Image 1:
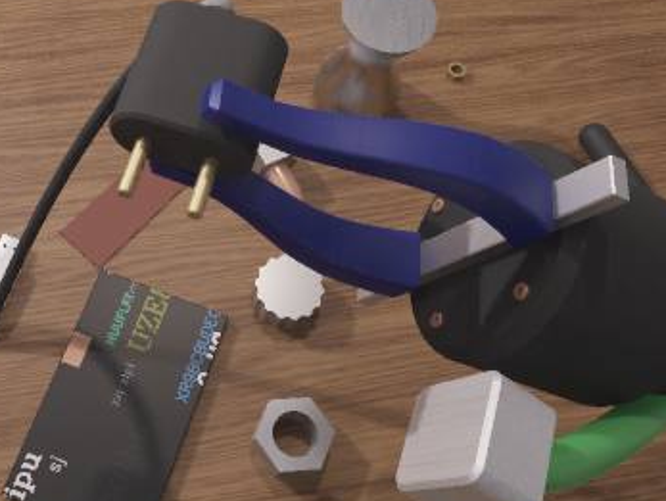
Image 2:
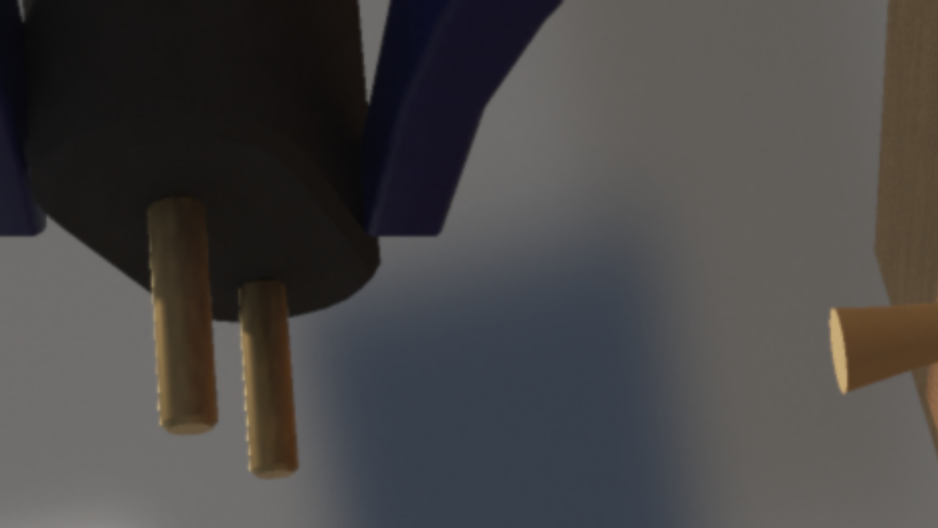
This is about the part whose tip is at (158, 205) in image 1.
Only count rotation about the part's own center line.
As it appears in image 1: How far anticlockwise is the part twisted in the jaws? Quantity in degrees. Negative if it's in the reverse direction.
23

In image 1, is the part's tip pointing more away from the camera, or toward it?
toward

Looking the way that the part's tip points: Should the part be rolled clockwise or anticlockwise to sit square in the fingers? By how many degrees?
23 degrees anticlockwise
